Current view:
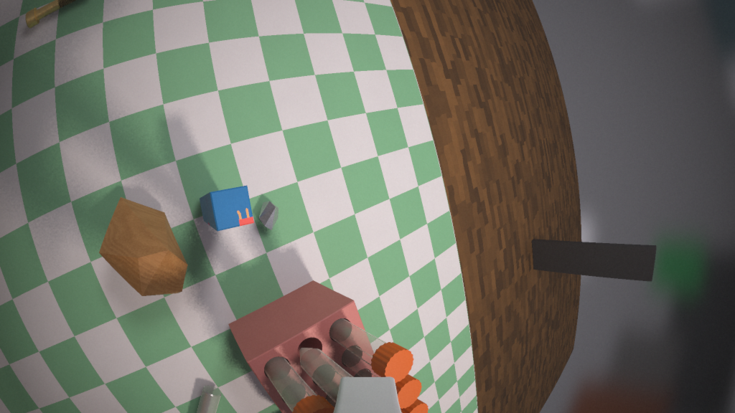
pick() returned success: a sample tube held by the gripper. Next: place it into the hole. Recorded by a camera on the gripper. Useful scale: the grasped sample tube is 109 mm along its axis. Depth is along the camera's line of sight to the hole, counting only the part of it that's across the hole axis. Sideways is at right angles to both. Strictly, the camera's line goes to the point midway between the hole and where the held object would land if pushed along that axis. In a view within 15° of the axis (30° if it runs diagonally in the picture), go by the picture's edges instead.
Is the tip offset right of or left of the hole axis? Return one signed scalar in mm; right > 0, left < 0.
-4.0
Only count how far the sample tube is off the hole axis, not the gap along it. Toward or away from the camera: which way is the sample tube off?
Toward the camera
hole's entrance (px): [310, 349]
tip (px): [302, 350]
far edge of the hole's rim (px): [318, 357]
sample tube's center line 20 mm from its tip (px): [316, 363]
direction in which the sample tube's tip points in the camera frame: [-0.59, 0.00, 0.81]
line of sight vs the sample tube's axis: 35°
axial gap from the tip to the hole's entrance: 0.2 mm
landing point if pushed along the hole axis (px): [302, 350]
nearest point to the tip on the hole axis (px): [310, 349]
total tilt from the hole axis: 0°
